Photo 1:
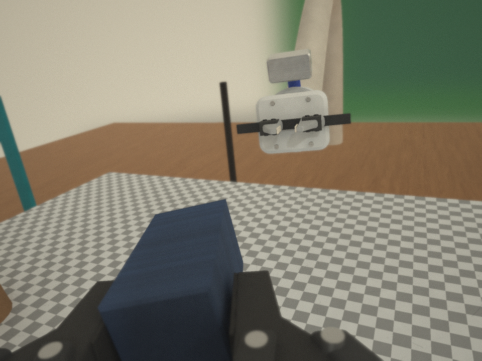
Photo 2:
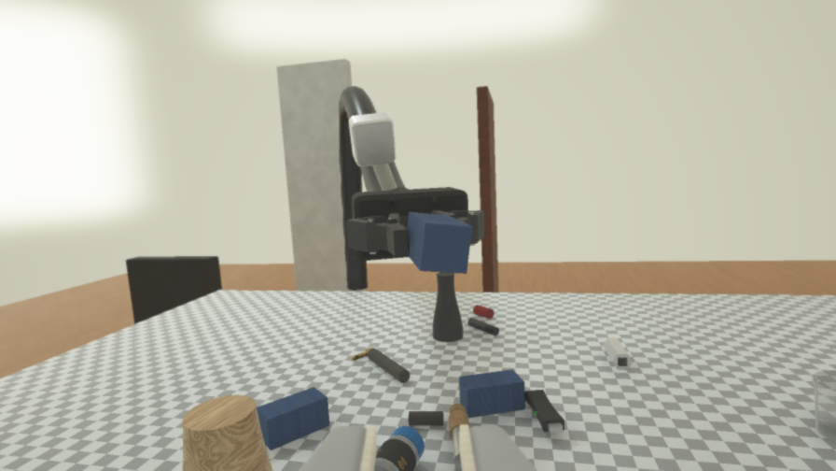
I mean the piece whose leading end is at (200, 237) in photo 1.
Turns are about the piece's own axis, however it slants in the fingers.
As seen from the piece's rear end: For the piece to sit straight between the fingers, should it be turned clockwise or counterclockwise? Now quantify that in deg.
9 degrees clockwise

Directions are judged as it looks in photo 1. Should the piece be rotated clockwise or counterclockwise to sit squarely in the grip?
clockwise

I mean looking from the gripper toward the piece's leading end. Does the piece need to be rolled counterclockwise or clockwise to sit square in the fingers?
clockwise
